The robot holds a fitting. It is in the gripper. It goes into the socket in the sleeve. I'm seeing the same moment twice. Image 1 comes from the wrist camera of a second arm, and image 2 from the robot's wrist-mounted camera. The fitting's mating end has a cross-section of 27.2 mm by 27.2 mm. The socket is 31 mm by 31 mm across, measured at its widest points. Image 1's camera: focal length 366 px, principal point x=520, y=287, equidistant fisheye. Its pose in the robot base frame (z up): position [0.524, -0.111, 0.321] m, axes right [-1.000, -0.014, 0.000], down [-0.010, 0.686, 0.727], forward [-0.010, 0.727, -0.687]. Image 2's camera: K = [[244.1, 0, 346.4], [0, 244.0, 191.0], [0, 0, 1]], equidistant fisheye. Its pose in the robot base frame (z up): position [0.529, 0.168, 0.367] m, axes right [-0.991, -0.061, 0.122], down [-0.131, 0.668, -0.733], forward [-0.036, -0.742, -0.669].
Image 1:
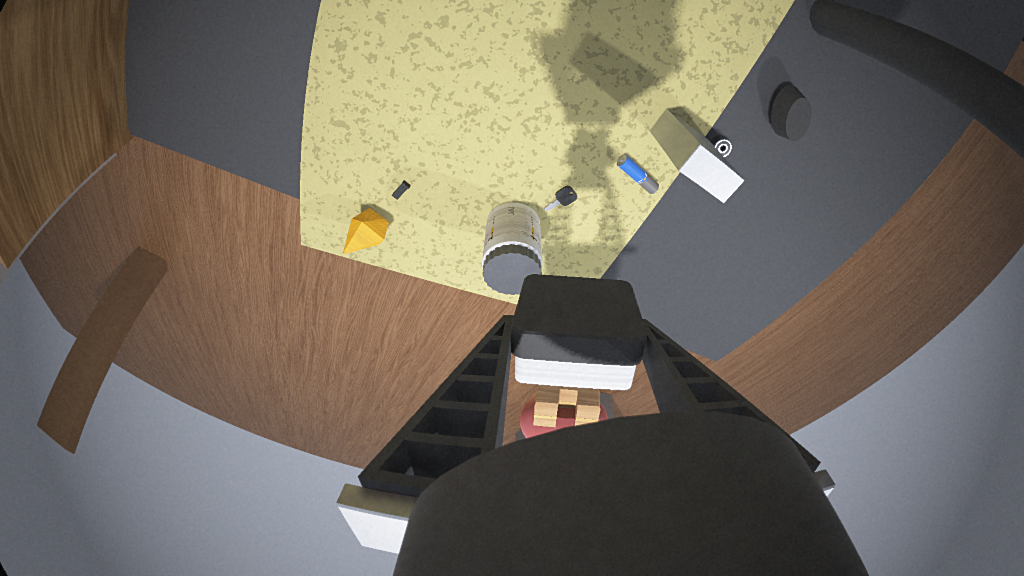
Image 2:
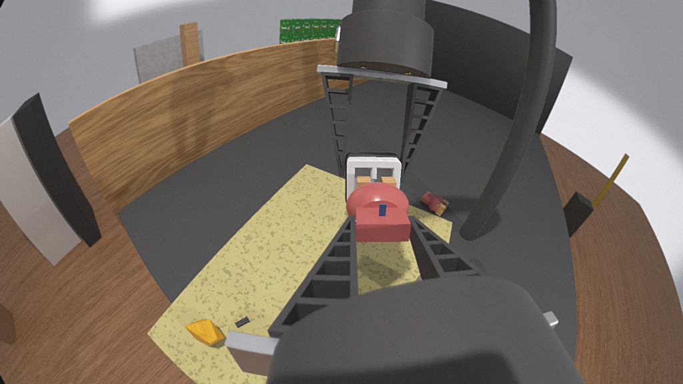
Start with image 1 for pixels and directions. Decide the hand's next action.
It's lined up and straight, so push it straight in.
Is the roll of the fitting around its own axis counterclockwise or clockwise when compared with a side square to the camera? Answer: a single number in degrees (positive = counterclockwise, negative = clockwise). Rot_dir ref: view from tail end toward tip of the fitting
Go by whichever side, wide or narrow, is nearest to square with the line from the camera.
-3
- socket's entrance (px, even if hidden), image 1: x=573, y=352
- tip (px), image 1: x=568, y=383
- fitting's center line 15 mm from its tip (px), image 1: x=565, y=407
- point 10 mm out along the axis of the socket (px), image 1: x=571, y=371
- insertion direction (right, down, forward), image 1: [0.01, -0.89, -0.45]
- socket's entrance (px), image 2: x=373, y=186
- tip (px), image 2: x=374, y=192
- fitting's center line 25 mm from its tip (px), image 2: x=377, y=207
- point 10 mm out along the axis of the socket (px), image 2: x=374, y=191
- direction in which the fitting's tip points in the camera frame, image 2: [0.02, -0.37, 0.93]
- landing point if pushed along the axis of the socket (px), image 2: x=372, y=185
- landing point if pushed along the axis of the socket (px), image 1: x=572, y=354
